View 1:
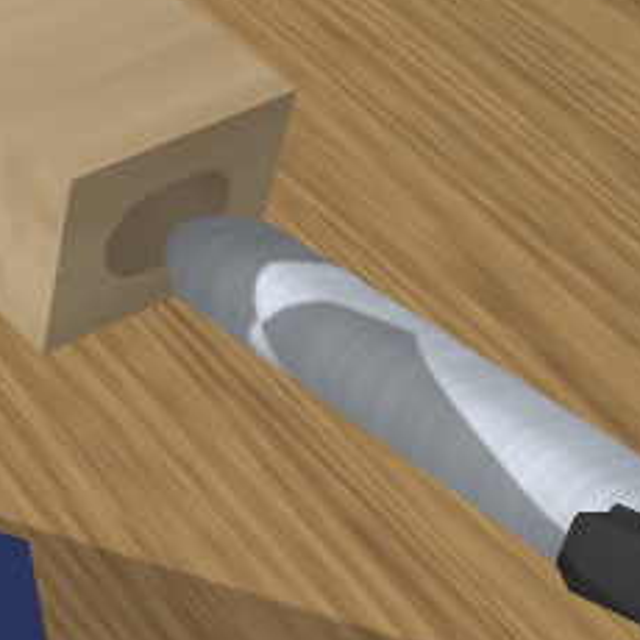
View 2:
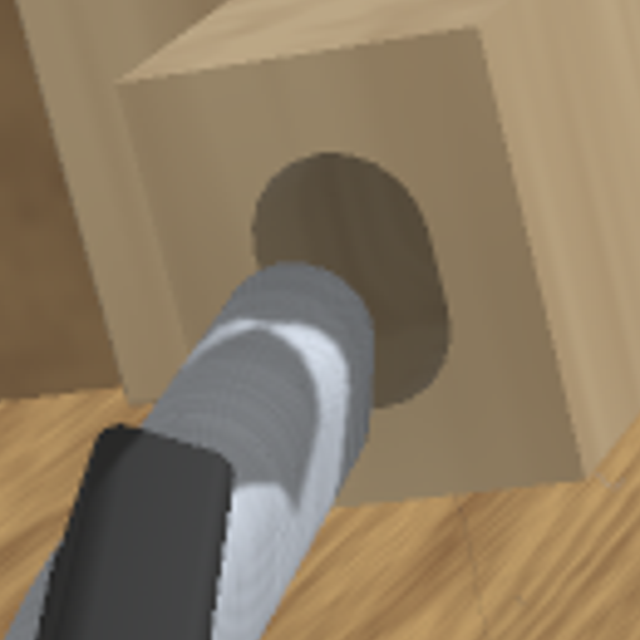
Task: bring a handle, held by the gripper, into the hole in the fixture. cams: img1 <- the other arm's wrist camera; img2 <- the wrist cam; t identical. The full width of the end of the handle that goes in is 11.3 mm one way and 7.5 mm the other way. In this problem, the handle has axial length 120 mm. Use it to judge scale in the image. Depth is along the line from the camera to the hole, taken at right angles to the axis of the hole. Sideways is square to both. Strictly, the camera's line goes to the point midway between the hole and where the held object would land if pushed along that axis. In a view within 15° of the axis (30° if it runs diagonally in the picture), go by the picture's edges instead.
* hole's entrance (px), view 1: x=168, y=224
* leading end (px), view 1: x=194, y=240
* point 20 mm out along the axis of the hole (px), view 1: x=337, y=375
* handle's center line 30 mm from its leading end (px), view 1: x=473, y=425
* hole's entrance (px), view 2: x=351, y=282
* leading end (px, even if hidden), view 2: x=311, y=349
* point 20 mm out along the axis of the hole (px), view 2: x=197, y=428
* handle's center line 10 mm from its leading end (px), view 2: x=270, y=416
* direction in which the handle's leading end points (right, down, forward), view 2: [0.15, -0.40, 0.90]
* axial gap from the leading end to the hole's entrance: 0.6 mm
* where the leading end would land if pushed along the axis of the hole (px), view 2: x=316, y=345
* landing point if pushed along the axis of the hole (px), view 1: x=190, y=236

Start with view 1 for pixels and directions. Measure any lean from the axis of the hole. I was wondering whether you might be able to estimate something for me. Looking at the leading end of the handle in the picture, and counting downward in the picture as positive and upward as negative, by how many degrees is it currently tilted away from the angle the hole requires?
+6°

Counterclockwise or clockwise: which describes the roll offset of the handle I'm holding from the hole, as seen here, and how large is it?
Clockwise, 17°.

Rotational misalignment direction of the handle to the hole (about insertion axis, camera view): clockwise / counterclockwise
clockwise

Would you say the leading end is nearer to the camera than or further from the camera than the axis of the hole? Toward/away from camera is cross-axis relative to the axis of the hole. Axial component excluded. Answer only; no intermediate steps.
further

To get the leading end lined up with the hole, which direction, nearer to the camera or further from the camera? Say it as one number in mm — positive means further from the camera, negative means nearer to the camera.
-4.0

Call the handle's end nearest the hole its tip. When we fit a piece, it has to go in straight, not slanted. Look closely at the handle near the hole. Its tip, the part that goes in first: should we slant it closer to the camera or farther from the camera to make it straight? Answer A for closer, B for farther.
A

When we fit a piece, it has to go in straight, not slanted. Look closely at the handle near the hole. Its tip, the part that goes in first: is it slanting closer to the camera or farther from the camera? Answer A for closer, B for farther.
B

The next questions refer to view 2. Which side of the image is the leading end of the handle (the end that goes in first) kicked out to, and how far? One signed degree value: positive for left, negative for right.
9°

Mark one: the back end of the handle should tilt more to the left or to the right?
left

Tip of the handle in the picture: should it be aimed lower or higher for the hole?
higher

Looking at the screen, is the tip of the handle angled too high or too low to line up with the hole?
Too low
